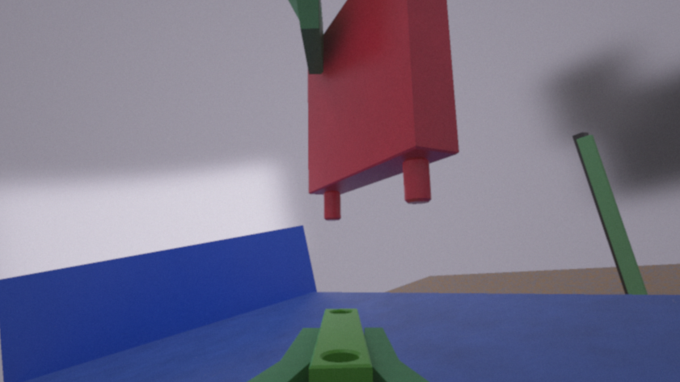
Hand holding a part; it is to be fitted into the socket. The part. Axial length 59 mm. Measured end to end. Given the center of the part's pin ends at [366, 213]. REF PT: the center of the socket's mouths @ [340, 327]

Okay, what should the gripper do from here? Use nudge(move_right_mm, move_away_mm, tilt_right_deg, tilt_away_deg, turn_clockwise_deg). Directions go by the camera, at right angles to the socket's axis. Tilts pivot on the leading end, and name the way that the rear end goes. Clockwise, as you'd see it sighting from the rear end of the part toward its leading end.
nudge(-7.1, -3.2, 0, 0, 26)
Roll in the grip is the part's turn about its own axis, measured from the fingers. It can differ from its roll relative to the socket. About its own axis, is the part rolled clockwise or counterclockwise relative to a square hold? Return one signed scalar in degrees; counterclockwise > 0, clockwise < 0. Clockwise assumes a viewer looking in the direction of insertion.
26
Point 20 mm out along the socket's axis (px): [339, 243]
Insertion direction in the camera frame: [0.02, 0.99, -0.16]
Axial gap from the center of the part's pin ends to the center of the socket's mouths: 27.6 mm
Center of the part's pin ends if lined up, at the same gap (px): [338, 212]
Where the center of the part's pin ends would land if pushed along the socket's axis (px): [370, 324]
